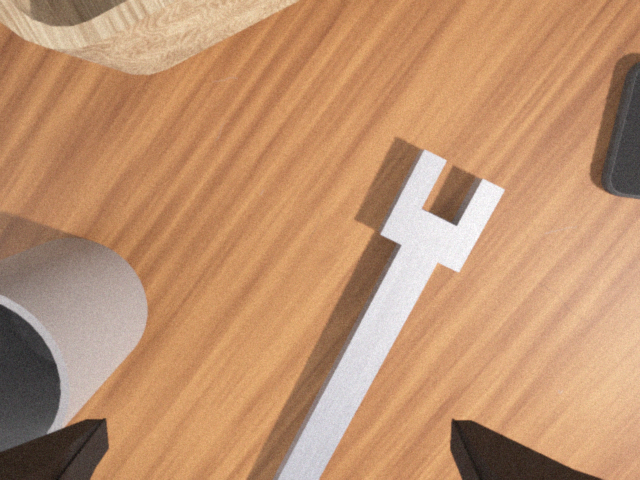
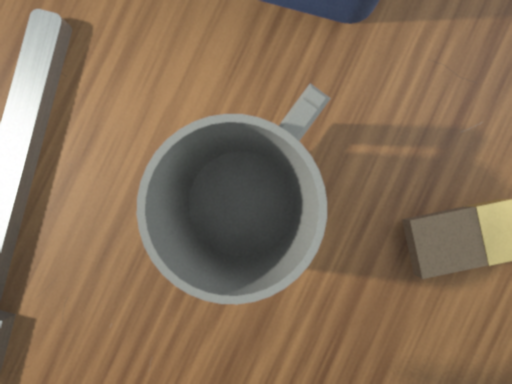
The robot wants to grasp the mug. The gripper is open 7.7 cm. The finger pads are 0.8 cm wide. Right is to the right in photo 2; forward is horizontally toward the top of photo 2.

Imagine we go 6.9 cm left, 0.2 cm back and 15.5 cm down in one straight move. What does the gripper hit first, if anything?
Nothing
